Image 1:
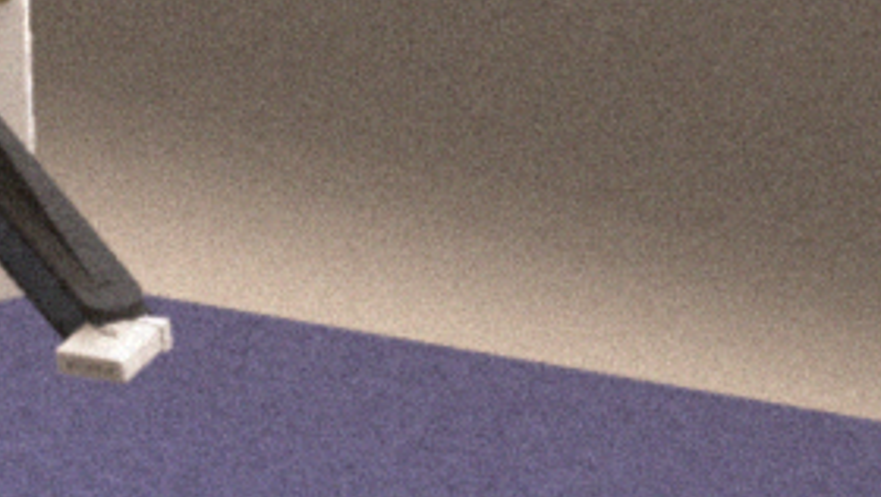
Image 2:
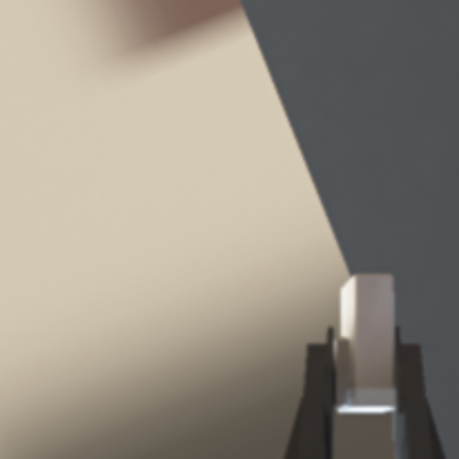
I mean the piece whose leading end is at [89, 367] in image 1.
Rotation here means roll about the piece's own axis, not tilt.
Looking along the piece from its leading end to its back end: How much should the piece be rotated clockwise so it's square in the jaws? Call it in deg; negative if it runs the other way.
7
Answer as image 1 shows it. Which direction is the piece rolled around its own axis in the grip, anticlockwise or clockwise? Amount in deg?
anticlockwise, 7°
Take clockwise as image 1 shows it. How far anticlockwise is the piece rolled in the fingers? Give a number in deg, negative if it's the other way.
7
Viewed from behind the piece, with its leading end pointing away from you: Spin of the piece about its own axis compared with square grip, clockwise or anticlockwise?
clockwise
